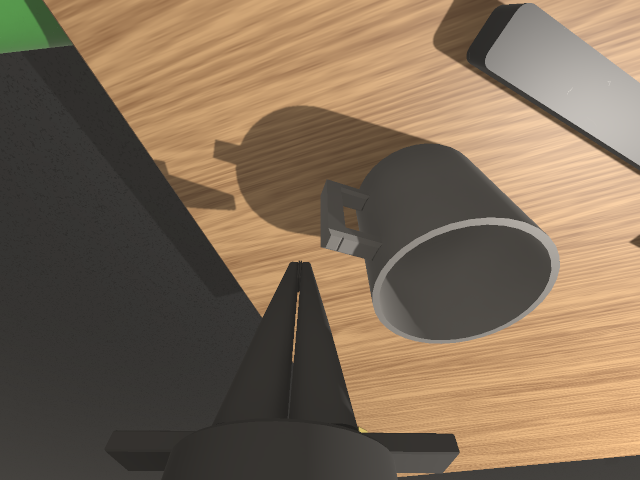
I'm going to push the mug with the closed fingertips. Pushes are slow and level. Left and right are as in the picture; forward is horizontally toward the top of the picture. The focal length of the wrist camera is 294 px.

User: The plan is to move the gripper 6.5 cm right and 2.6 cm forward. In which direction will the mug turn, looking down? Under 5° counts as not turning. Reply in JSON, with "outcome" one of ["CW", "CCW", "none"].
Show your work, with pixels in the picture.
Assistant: The push goes from (300, 268) to (418, 232).
In the picture, it goes mostly right.
The center of mass is at (422, 229). Projected to the push's height, it's at (432, 250).
The push's line passes above the center of mass.
Pushing right, above the center of mass, turns it clockwise.
Answer: {"outcome": "CW"}
